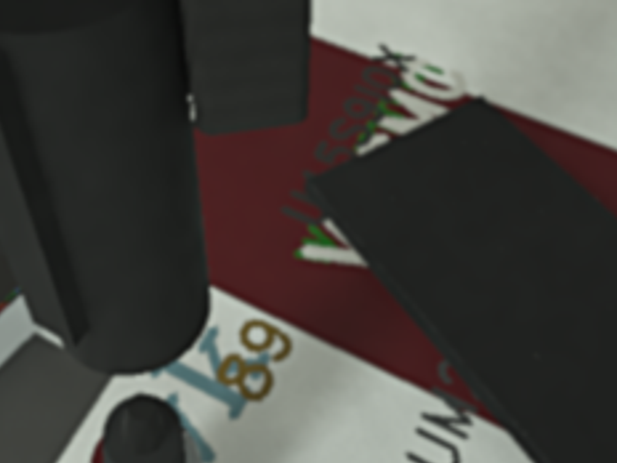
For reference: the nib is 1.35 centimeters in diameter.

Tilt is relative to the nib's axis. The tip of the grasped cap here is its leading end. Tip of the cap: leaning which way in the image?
Right
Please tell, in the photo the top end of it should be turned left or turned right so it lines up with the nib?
right
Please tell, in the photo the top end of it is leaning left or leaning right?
left
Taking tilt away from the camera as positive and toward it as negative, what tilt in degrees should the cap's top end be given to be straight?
-4°
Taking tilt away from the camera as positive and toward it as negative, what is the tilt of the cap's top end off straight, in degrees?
+4°
